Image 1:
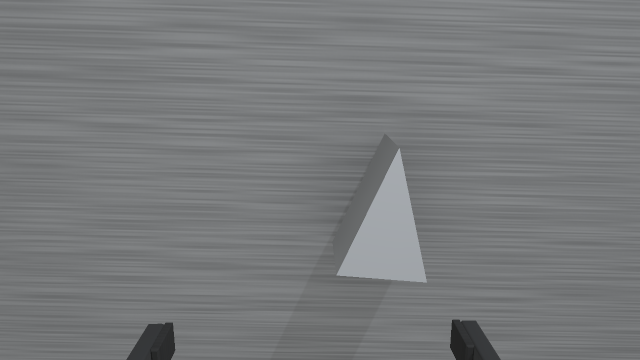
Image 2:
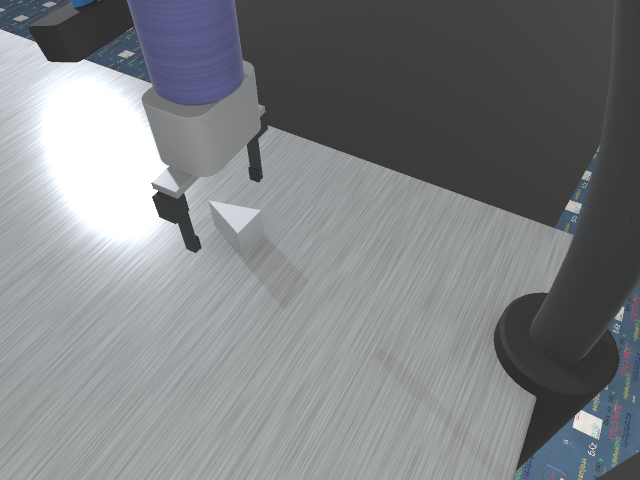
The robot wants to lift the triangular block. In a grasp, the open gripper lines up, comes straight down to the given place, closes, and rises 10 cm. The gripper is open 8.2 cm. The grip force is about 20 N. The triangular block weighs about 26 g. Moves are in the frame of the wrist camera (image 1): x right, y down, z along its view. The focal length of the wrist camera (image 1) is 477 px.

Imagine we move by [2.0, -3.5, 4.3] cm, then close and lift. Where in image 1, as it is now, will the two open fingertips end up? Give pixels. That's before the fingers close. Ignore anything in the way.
[259, 209] and [470, 207]

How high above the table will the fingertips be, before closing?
2.1 cm

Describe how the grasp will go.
It's held firmly, and lifts cleanly.

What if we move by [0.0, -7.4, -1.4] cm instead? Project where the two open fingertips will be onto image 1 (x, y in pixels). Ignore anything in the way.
[158, 74] and [464, 73]
